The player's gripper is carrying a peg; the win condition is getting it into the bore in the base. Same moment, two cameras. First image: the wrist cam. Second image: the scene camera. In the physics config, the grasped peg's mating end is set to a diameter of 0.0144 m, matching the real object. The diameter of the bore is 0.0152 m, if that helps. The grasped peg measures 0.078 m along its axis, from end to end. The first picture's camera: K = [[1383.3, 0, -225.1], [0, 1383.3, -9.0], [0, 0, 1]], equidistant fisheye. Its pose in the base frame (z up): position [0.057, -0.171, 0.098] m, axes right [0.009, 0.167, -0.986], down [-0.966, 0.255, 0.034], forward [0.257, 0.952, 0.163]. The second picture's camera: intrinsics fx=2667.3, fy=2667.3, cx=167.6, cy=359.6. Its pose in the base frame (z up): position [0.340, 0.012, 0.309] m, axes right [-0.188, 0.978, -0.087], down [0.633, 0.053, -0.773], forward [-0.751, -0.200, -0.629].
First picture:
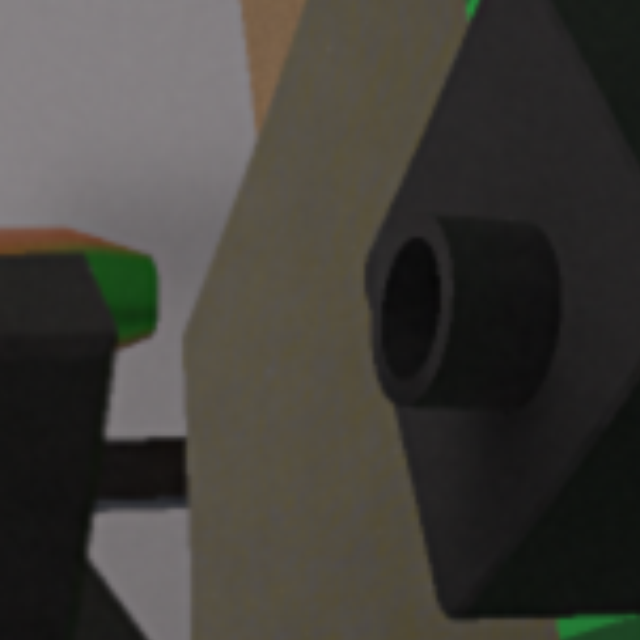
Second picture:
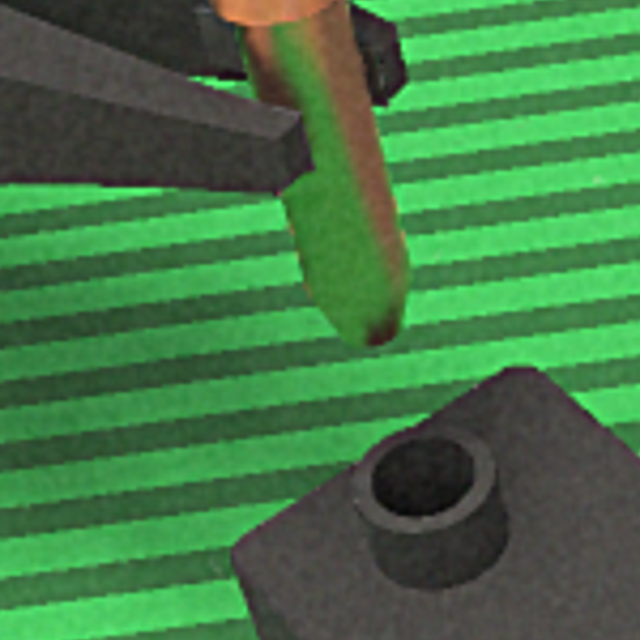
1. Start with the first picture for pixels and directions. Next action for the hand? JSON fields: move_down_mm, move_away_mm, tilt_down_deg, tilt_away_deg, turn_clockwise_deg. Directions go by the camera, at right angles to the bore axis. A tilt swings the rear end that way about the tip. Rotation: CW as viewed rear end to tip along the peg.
{"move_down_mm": -1.0, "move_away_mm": 1.7, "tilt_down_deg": -8, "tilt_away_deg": 2, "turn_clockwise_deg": 0}
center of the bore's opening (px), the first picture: (409,308)
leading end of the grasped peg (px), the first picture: (148,296)
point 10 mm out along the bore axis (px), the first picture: (322,302)
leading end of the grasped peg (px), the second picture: (372,329)
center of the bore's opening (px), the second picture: (423,476)
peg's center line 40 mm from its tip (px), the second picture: (307,80)
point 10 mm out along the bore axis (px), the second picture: (409,429)
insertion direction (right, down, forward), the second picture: [0.25, 0.69, 0.68]
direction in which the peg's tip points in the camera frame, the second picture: [0.25, 0.78, 0.58]
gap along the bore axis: 29.2 mm
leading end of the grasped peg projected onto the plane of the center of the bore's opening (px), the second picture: (412,471)
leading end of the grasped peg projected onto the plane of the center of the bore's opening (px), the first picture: (415,318)

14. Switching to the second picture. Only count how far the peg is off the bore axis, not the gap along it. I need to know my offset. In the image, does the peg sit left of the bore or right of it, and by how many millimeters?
Left of it, 1.2 mm
